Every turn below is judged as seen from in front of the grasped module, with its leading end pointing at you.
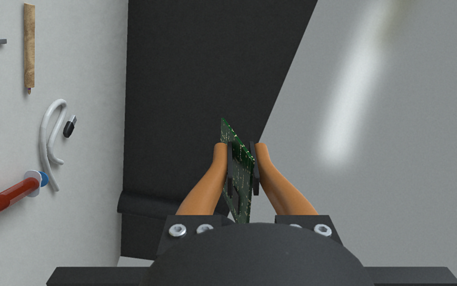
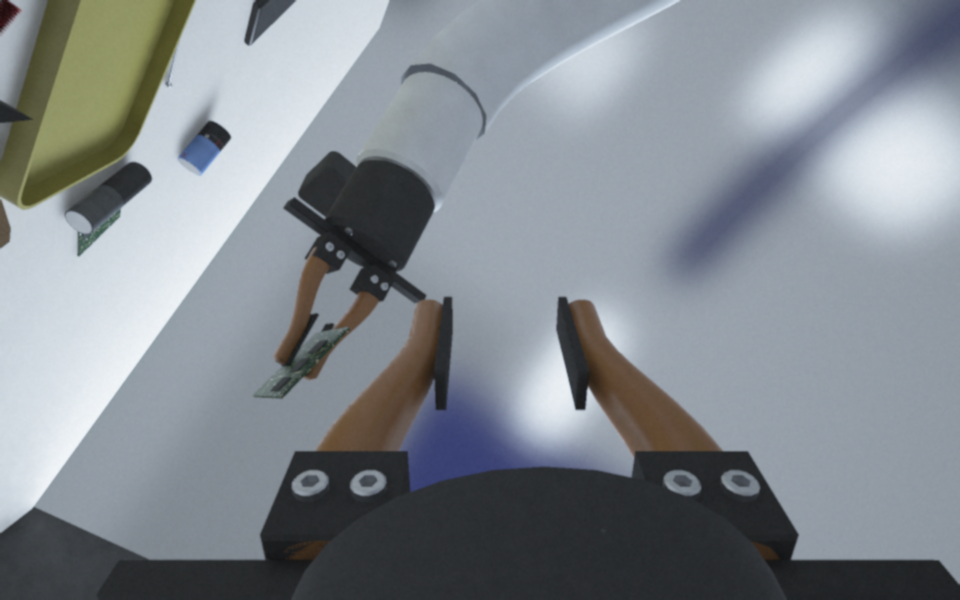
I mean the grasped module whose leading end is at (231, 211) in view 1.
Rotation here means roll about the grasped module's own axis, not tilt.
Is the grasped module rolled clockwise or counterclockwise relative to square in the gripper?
Clockwise
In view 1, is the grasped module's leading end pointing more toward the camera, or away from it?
Away
